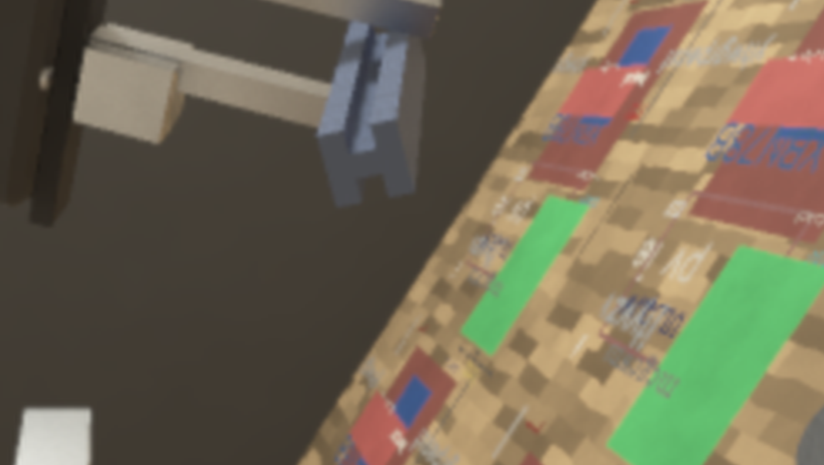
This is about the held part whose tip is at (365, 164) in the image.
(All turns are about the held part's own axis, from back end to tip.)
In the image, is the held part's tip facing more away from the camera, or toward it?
toward
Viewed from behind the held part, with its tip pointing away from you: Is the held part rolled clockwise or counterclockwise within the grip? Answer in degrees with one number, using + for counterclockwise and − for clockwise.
-29
